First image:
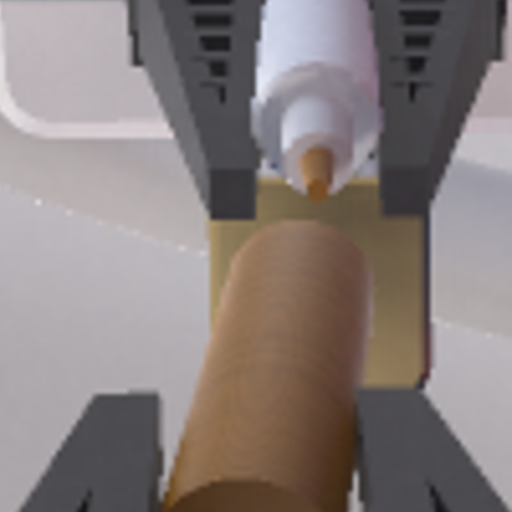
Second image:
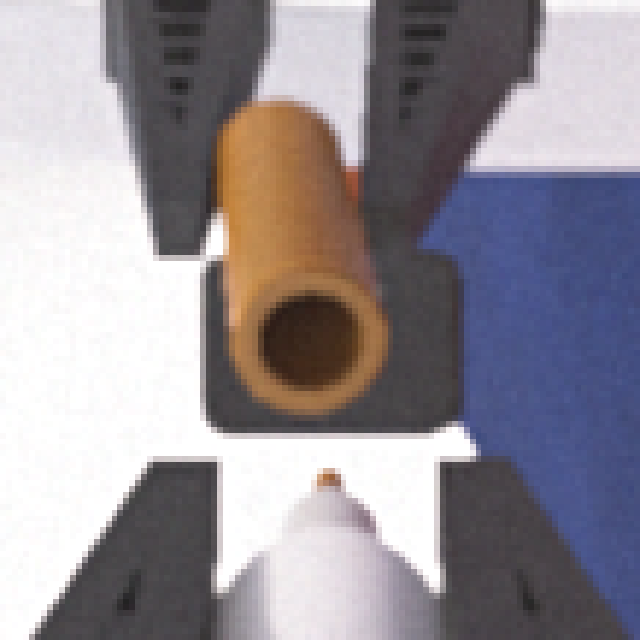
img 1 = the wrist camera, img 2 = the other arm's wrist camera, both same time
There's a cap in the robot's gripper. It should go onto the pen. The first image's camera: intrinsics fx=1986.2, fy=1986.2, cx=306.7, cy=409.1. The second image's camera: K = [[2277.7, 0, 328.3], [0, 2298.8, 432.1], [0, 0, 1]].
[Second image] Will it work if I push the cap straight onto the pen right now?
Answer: No. Tilt the cap's tail end 4 degrees right, pivoting on its leading end. Shift the cap 1.3 mm right and 1.2 mm closer to the camera. Then push it straight on.
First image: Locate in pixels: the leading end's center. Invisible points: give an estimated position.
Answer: x=301, y=287
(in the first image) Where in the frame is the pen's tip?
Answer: x=318, y=190
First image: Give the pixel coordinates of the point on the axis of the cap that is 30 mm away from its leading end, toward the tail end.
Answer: x=264, y=470
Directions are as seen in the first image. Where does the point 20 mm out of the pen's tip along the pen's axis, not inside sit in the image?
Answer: x=318, y=276
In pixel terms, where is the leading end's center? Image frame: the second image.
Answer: x=310, y=342
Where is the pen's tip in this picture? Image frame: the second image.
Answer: x=328, y=481
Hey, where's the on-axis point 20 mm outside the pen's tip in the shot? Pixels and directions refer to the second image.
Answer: x=328, y=354
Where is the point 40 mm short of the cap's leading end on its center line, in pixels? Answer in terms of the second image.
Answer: x=280, y=166
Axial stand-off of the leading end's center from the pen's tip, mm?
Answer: 25.0 mm
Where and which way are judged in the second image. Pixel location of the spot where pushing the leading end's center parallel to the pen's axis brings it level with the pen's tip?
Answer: x=307, y=498
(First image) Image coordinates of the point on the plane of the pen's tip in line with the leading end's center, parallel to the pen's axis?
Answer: x=302, y=178
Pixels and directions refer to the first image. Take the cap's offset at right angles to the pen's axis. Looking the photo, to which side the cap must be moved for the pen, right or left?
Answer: Right
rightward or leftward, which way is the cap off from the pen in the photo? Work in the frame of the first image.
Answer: leftward
